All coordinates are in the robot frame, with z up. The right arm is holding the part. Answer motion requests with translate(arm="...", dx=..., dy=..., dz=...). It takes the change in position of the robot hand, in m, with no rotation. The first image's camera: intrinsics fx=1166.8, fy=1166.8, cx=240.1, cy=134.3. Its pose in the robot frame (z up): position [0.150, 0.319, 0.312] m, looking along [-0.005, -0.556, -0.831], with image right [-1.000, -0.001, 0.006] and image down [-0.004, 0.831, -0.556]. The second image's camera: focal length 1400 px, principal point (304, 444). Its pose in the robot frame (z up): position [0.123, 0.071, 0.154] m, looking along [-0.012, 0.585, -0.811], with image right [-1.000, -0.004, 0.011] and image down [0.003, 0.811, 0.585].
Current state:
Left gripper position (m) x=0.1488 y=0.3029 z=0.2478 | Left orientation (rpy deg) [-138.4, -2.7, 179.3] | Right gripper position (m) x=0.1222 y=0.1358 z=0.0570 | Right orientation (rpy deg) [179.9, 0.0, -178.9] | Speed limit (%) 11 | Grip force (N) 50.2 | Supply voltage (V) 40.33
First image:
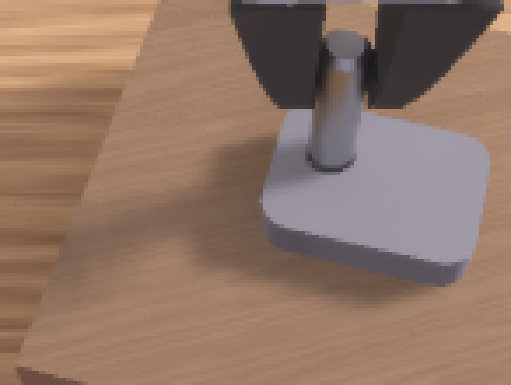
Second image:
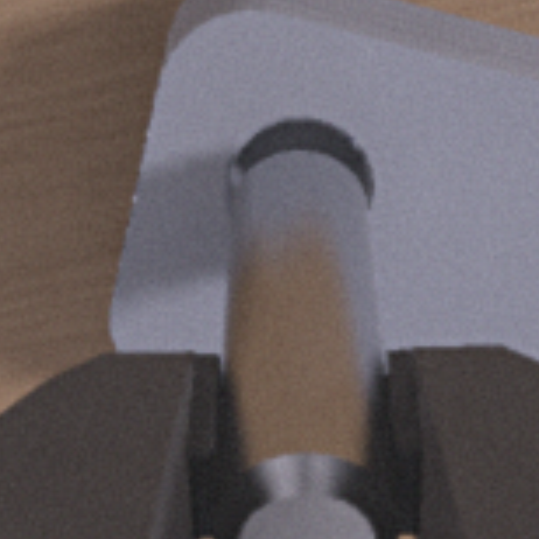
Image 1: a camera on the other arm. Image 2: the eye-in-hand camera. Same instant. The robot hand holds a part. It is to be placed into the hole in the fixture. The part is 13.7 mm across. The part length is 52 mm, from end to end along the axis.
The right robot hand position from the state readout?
x=0.1222 y=0.1358 z=0.0570
